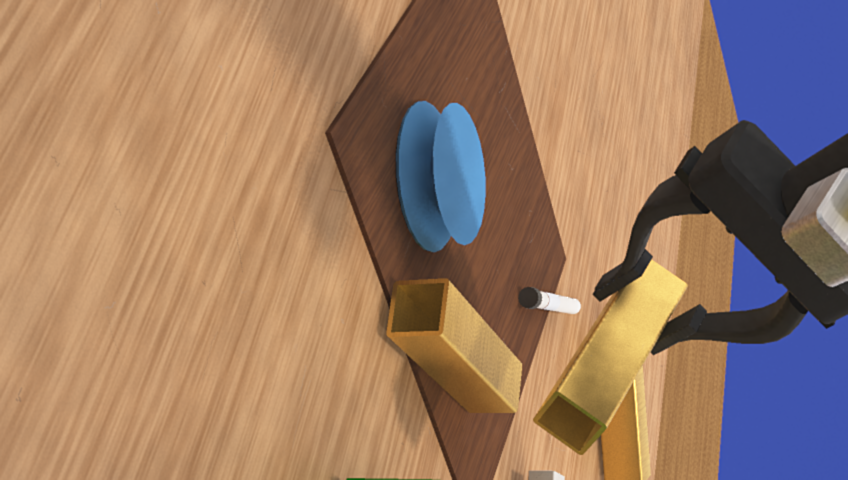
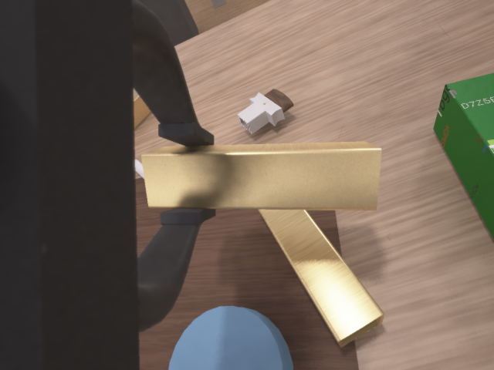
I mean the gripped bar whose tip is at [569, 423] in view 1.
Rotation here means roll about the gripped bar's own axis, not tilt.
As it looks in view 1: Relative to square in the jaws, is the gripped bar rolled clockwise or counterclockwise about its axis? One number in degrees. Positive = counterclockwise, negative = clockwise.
15
